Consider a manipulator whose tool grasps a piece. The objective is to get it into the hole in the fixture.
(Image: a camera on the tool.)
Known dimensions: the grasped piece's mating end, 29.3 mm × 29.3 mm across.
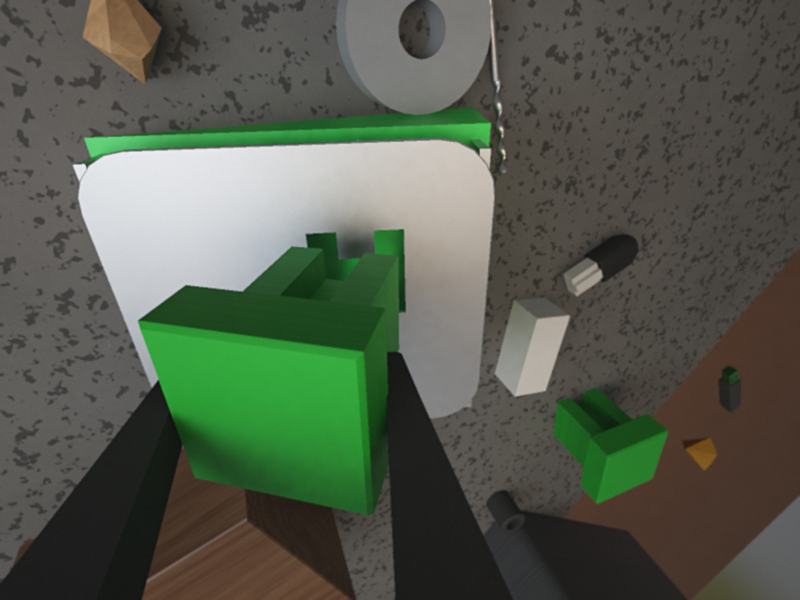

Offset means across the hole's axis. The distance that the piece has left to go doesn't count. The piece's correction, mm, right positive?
2.8 mm
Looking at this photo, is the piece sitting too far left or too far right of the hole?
It's sitting too far left.
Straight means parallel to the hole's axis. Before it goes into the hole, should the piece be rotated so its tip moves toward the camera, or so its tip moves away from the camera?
It should be rotated so its tip moves away from the camera.
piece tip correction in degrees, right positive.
-17
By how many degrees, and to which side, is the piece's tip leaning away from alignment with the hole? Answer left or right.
17 degrees, right
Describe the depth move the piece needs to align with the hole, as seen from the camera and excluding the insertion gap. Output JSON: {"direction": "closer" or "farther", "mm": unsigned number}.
{"direction": "farther", "mm": 1.6}
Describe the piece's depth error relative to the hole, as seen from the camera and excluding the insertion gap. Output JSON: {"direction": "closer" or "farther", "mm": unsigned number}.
{"direction": "closer", "mm": 1.6}
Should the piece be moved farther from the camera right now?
Yes
